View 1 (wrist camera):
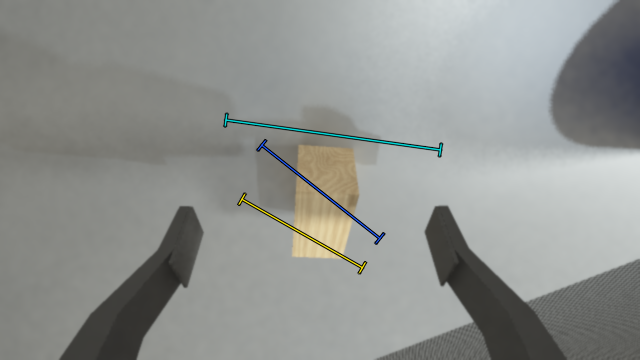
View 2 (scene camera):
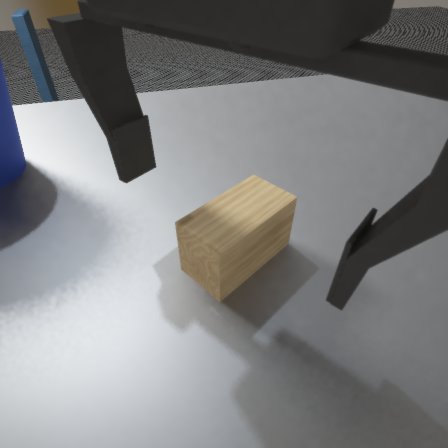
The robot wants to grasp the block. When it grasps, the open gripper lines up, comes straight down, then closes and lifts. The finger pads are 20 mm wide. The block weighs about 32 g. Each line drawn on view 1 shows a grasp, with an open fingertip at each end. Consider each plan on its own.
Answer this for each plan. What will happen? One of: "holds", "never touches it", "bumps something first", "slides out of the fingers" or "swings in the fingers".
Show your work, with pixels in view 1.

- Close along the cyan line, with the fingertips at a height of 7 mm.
Open fingertips: (225, 120) and (440, 149)
Way in: clear.
Between the pads: nothing. They close 2 mm to the side of it.
Answer: never touches it

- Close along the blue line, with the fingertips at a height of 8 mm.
Open fingertips: (261, 145) and (379, 238)
Way in: clear.
The fingers overlap it by 26 mm from their tips.
Width at the pads: 35 mm
Once gripped, the pads press on it head-on.
Weight: about 32 g
Center of mass: (321, 204), 1 mm horizontally from the middle of where it's gripped
The pads can hold that.
Answer: holds
